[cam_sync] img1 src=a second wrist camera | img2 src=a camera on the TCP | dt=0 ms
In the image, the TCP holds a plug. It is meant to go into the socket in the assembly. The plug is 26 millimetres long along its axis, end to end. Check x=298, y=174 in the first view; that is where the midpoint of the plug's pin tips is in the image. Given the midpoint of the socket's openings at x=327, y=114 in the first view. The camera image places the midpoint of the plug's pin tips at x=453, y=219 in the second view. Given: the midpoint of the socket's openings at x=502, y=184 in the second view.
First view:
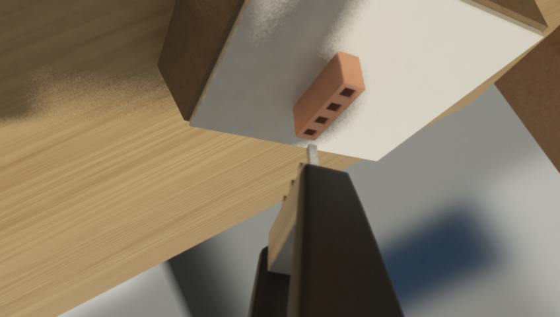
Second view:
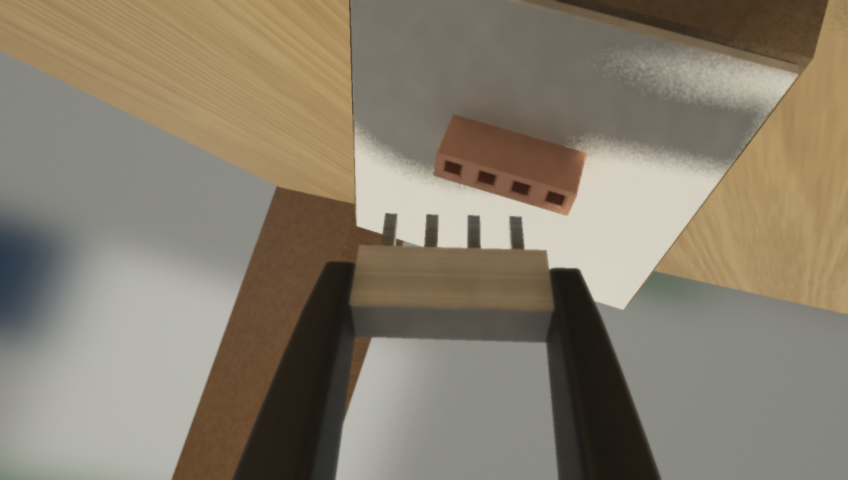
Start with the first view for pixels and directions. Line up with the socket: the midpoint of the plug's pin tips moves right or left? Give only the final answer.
Right

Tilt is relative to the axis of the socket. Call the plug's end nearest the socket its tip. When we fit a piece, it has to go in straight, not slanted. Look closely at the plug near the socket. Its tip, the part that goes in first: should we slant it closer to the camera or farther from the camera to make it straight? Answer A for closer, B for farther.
A

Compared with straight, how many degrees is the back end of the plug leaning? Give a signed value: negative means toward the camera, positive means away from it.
-18°

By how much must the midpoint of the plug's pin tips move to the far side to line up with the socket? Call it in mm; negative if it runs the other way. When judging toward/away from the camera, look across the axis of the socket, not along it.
-0.7

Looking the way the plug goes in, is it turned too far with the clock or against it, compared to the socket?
Against it
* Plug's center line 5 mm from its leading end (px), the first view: x=298, y=186
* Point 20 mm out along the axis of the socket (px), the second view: x=479, y=254
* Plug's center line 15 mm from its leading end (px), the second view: x=451, y=277
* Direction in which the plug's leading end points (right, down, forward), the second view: [0.04, -0.72, 0.70]
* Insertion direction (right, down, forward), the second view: [0.31, -0.78, 0.55]
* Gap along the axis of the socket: 20.3 mm
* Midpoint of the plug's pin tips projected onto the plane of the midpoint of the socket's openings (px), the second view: x=479, y=147
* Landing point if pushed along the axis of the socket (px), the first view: x=292, y=120

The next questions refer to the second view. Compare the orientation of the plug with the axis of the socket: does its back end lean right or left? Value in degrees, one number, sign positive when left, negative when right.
-13

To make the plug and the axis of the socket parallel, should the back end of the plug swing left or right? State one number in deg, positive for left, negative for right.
13

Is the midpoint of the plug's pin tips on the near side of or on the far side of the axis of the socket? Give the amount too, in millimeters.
9.0 mm to the near side
